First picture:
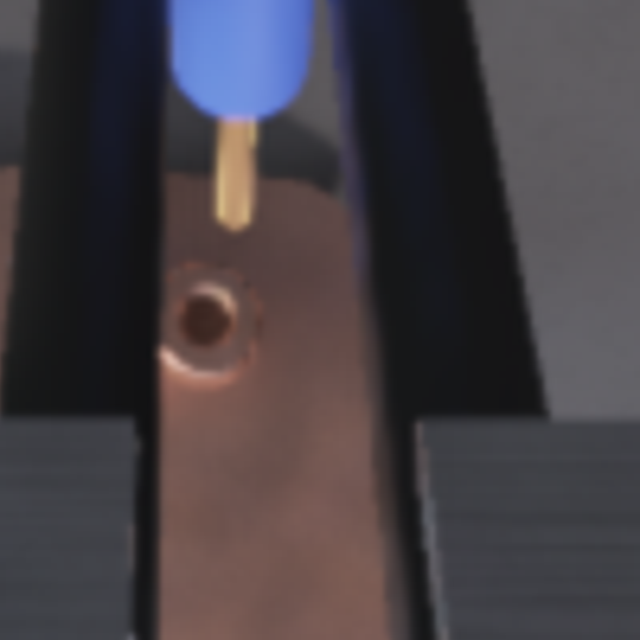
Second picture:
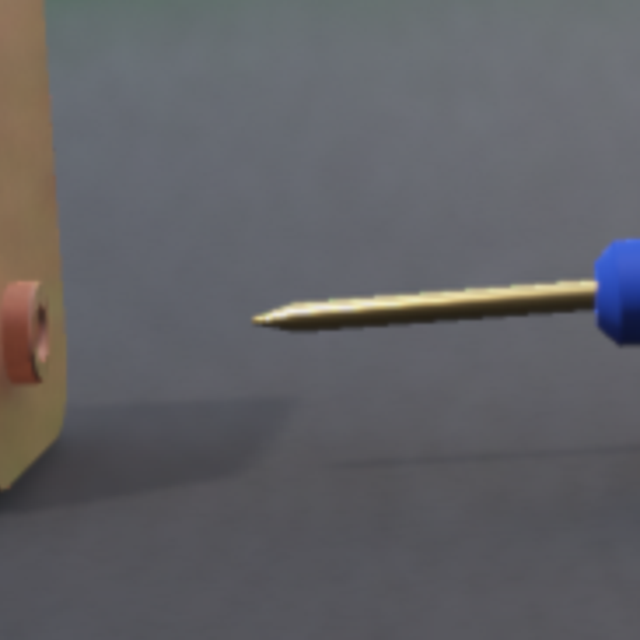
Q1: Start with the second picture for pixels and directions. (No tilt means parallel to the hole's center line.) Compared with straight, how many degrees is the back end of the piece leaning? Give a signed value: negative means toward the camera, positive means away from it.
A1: +5.5°
